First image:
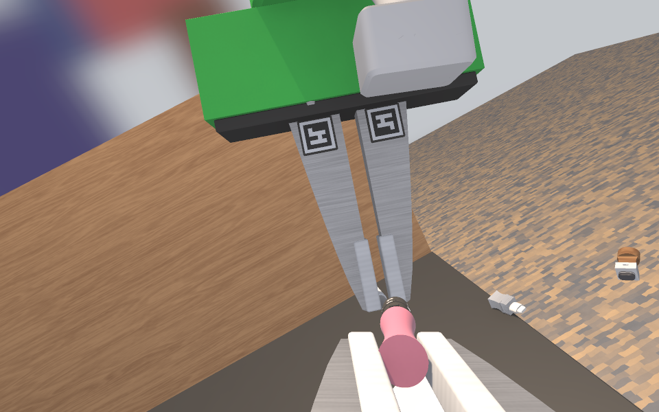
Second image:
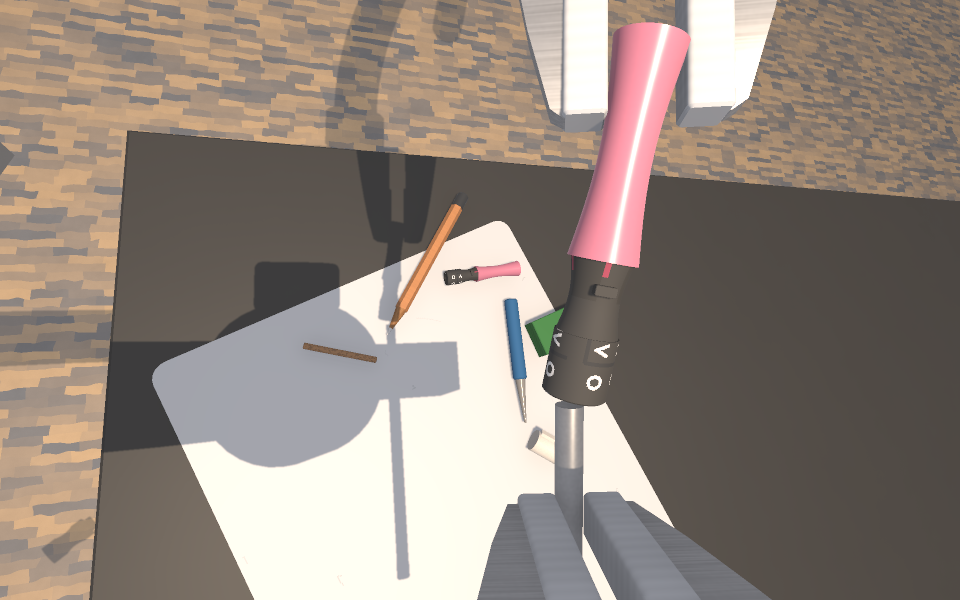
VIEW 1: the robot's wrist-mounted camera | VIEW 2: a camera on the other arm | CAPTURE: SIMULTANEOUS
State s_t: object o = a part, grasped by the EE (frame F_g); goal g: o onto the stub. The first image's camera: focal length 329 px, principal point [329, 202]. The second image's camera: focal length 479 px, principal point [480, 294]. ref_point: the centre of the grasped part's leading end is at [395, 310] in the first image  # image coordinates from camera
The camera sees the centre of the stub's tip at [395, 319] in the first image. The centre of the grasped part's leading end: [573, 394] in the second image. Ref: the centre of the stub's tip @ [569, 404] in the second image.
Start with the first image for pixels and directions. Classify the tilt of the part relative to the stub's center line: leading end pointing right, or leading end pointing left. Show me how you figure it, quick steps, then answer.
Leading end at [395, 310]
50 mm back along its center line: [400, 347]
If it were straight, that would be at [438, 360]
The difference has a component of 36.1 px left
At about 3.71 px/mm, that's 36.1 / 3.71 = 9.7 mm
Its rear end leans asin(9.7 / 50) = 11° that way, so its leading end points right
Answer: Right
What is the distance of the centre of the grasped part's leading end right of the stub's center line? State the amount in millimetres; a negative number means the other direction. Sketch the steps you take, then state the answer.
Leading end at [395, 310], stub at [395, 319]
Gap along the axis ≈ 3.2 mm
Pushed straight on, it lands at [394, 308]
Its miss has a component of 1.1 px left
Scale that way ≈ 2.33 px/mm
Offset = 1.1 / 2.33 = 0.5 mm
Answer: -0.5
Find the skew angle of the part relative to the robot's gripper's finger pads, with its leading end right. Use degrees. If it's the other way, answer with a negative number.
11
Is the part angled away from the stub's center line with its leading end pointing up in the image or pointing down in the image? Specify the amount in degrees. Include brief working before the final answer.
Leading end at [395, 310]
50 mm back along its center line: [400, 347]
If it were straight, that would be at [438, 360]
The difference has a component of 10.9 px up in the image
At about 3.84 px/mm, that's 10.9 / 3.84 = 2.8 mm
Its rear end leans asin(2.8 / 50) = 3° that way, so its leading end points down in the image
Answer: 3° down
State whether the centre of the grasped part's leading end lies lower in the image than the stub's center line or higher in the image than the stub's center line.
Higher
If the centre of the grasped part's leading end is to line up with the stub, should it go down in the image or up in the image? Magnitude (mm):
4.5 mm down
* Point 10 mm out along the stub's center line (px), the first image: [401, 326]
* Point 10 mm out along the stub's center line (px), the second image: [569, 351]
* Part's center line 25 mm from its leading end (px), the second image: [603, 255]
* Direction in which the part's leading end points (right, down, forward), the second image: [-0.18, 0.97, 0.14]
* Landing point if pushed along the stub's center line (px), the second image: [572, 411]
